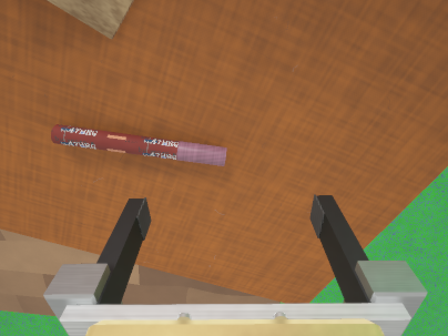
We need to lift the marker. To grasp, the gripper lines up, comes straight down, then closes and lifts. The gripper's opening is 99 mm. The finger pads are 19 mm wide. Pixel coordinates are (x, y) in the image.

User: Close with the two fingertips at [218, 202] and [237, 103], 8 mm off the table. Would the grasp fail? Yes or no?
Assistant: No
